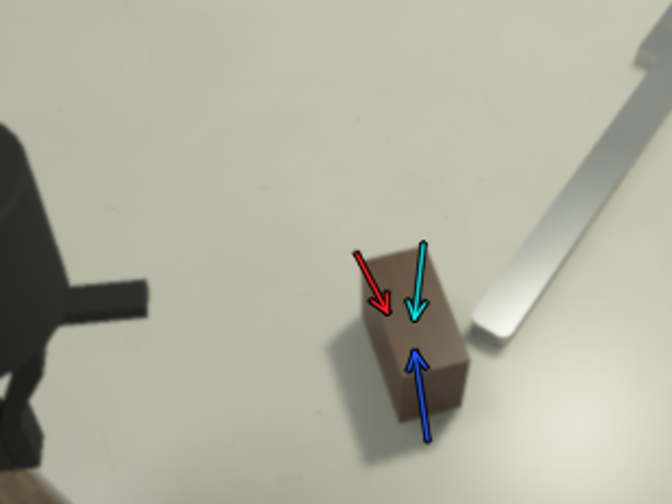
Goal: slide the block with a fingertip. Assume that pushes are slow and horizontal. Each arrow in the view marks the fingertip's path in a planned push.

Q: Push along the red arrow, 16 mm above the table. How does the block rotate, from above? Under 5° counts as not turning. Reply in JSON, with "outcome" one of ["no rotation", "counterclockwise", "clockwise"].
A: {"outcome": "no rotation"}
